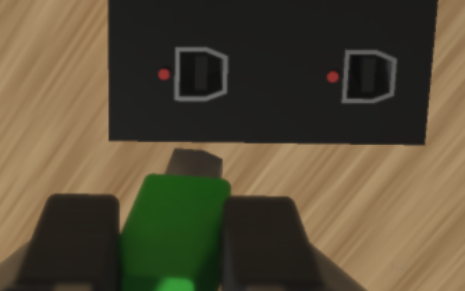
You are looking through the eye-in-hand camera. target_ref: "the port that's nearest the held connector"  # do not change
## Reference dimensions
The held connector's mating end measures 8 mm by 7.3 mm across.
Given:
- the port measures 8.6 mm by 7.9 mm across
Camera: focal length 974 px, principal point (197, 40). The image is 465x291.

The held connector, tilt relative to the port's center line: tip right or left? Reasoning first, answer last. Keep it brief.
Tip at (198, 173)
30 mm back along its center line: (166, 275)
If it were straight, that would be at (203, 274)
The difference has a component of 36.8 px left
At about 8.28 px/mm, that's 36.8 / 8.28 = 4.4 mm
Its rear end leans asin(4.4 / 30) = 8° that way, so its tip points right
Answer: right

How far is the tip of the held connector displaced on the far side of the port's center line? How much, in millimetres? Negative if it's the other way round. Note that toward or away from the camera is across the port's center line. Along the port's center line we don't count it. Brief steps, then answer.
Tip at (198, 173), port at (201, 74)
Gap along the axis ≈ 33.6 mm
Pushed straight in, it lands at (194, 99)
Its miss has a component of 24.8 px to the far side
Scale that way ≈ 5.19 px/mm
Offset = 24.8 / 5.19 = 4.8 mm
Answer: 4.8

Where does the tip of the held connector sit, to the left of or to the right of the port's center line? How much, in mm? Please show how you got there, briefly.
Tip at (198, 173), port at (201, 74)
Gap along the axis ≈ 33.6 mm
Pushed straight in, it lands at (194, 99)
Its miss has a component of 8.0 px left
Scale that way ≈ 5.47 px/mm
Offset = 8.0 / 5.47 = 1.5 mm
Answer: 1.5 mm left
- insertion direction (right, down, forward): [-0.02, -0.27, 0.96]
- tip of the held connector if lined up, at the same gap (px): (206, 143)
